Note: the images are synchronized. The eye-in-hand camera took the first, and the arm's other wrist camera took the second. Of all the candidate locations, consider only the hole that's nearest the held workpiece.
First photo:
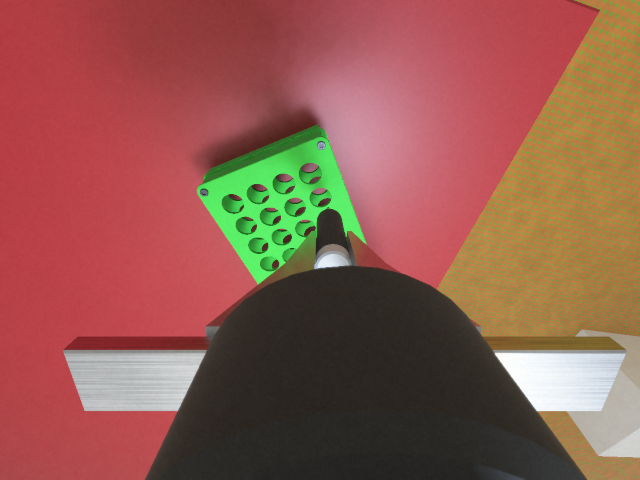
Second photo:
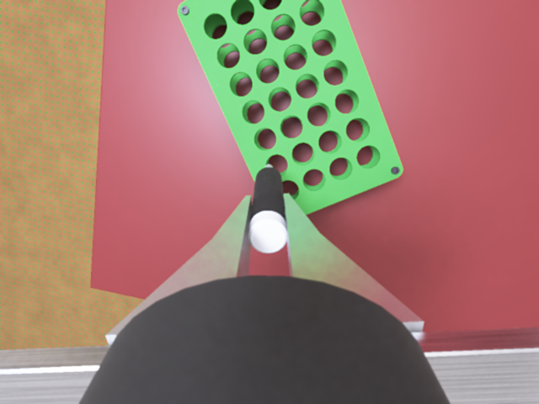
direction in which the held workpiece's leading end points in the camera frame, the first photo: [0.00, -0.36, 0.93]
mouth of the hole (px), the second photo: (276, 165)
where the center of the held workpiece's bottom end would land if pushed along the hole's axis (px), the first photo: (326, 200)
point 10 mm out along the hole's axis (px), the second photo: (275, 166)
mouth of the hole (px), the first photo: (320, 197)
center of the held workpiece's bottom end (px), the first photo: (328, 208)
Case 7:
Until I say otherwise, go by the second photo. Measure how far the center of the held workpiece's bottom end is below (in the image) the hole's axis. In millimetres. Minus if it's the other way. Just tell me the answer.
-2
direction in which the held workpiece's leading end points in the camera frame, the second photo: [0.00, -0.42, 0.91]
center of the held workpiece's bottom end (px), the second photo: (268, 164)
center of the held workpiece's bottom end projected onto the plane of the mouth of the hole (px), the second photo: (270, 162)
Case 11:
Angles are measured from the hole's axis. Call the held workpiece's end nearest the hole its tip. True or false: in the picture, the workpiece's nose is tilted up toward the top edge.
True
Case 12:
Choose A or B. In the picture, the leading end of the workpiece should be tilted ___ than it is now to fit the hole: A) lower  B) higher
A
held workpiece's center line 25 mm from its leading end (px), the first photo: (329, 219)
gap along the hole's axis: 12 mm
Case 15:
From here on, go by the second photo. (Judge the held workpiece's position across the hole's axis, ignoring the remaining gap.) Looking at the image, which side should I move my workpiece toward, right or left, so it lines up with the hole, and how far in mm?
Right, 5 mm
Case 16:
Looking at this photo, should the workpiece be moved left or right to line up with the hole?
It should be moved right.
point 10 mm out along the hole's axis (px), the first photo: (321, 204)
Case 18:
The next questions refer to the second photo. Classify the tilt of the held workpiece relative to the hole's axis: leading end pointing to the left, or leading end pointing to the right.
left
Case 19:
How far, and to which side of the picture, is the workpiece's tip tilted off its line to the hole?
5° to the left
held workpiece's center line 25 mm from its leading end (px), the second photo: (268, 177)
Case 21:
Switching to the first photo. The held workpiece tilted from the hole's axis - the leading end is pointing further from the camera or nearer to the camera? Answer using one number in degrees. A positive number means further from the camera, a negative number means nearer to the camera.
13
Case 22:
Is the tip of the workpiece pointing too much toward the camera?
No
